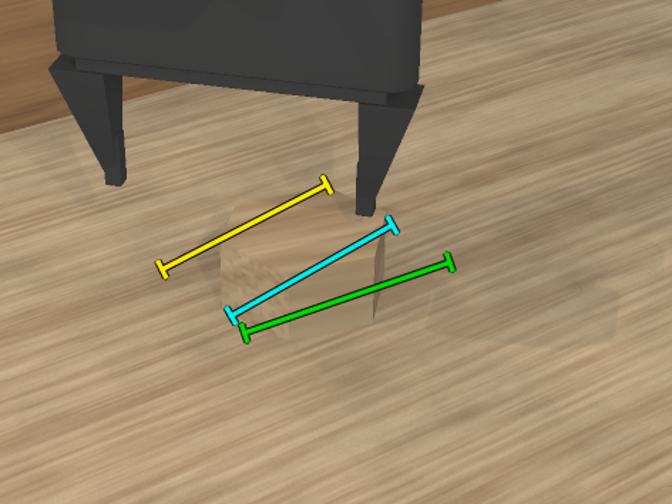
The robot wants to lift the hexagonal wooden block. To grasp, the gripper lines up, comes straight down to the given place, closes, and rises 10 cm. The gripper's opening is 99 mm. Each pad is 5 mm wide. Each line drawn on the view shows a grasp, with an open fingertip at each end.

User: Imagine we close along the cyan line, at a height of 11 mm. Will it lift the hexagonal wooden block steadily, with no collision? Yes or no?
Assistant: Yes
